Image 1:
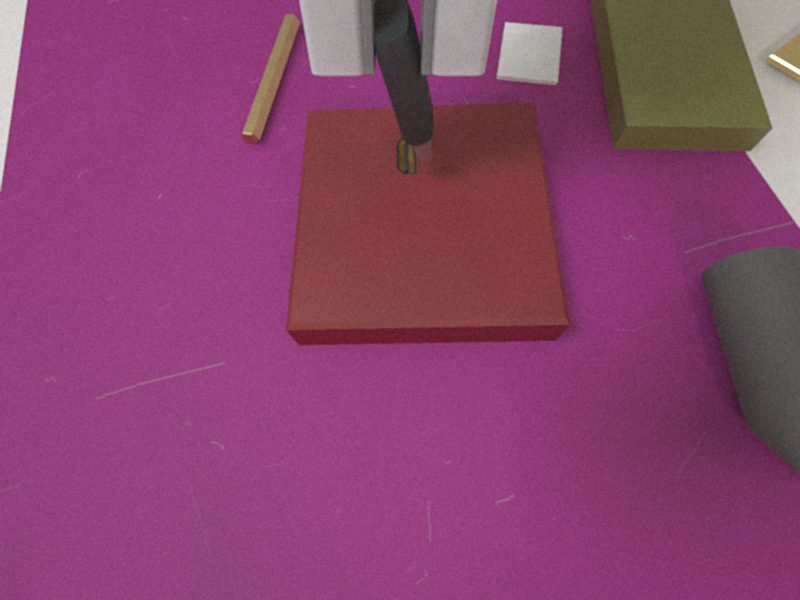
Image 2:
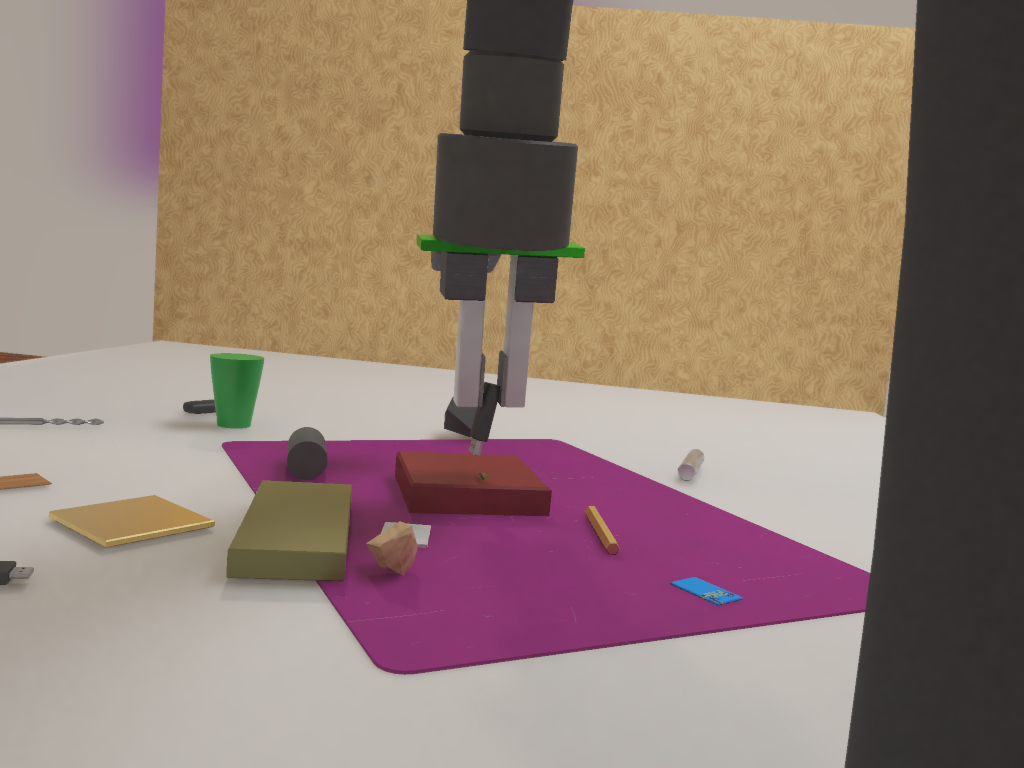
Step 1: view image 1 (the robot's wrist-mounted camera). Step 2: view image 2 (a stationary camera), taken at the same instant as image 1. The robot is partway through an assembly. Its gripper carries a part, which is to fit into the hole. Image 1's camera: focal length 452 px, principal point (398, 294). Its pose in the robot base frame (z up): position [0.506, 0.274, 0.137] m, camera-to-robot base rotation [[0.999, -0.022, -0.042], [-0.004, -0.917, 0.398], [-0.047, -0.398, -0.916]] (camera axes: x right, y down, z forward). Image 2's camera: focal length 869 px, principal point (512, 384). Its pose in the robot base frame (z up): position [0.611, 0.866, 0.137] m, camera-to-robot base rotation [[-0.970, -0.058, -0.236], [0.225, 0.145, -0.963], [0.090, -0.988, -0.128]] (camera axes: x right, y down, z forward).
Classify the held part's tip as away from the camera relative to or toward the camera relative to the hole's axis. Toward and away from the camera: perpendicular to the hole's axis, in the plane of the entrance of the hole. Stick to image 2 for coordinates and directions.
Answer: away
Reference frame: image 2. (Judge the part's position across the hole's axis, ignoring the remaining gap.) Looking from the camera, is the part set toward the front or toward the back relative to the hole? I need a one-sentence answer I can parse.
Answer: It is set toward the back.
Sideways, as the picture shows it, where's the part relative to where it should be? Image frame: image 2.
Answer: Too far left
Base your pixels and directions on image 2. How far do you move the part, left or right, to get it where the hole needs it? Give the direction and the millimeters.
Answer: 6.6 mm right
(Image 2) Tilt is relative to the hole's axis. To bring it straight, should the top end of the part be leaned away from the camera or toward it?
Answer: Lean it 5 degrees toward the camera.
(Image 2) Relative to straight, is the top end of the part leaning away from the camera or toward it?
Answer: It leans 5 degrees away from the camera.
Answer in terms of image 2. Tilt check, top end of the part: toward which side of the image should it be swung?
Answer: Left
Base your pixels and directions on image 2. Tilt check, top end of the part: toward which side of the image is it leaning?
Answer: Right
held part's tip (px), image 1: (423, 142)
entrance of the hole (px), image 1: (406, 155)
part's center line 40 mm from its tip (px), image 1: (392, 26)
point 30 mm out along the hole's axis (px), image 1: (402, 80)
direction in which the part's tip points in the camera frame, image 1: [0.22, 0.34, 0.91]
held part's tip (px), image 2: (474, 453)
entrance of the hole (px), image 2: (483, 475)
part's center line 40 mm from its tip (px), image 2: (491, 388)
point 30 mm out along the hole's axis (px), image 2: (488, 425)
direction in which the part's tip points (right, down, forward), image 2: [-0.25, 0.97, 0.04]
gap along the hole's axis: 12.1 mm
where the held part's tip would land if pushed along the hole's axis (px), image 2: (472, 473)
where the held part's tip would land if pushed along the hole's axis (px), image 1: (423, 168)
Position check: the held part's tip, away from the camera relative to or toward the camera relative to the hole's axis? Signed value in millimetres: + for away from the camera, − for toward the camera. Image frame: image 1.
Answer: -5.5
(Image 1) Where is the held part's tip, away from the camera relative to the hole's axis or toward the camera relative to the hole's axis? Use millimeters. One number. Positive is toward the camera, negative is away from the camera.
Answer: 5.5
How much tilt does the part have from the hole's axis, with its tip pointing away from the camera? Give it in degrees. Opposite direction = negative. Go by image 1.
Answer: 3
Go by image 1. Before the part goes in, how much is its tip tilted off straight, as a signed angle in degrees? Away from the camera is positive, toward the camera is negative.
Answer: +3°
